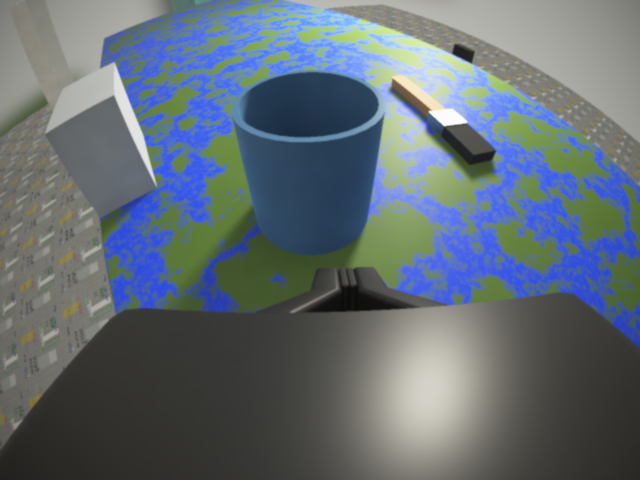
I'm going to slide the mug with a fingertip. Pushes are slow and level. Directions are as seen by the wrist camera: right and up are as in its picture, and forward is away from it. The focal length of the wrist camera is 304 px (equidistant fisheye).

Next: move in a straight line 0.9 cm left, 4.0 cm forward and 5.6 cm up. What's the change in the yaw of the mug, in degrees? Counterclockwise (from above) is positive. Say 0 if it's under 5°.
0

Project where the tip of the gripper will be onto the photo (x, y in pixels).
[321, 173]

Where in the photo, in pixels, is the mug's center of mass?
[315, 163]
